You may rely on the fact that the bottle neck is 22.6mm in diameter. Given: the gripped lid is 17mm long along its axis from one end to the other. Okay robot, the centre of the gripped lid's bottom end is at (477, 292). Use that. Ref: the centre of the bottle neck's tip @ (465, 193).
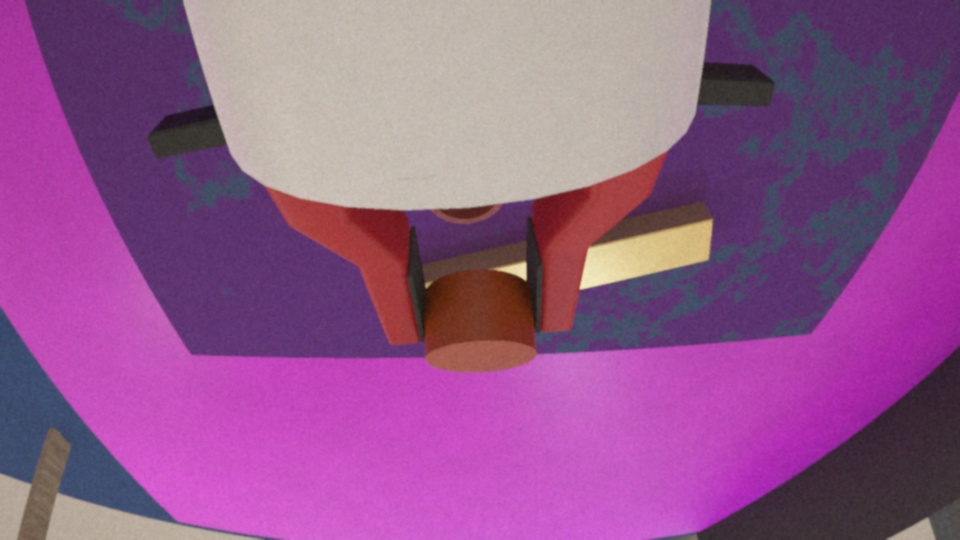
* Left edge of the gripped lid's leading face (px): (425, 295)
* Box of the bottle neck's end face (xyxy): [425, 160, 505, 223]
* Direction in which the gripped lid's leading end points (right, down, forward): [-0.04, -0.89, 0.44]
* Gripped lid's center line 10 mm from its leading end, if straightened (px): (480, 324)
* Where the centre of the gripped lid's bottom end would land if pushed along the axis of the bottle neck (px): (472, 223)
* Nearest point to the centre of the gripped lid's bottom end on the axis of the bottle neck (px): (470, 262)
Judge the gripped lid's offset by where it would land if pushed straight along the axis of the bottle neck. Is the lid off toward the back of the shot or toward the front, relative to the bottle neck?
Toward the back
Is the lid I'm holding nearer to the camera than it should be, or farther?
It's farther than it should be.
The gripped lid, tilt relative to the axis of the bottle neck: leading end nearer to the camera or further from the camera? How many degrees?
Nearer, 17°
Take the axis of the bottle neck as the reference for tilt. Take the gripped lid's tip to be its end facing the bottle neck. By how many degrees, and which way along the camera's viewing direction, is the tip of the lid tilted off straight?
17° toward the camera
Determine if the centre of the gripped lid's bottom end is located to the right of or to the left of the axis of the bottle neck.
Right
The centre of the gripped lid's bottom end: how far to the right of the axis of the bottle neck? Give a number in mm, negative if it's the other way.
1
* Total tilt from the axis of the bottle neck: 17°
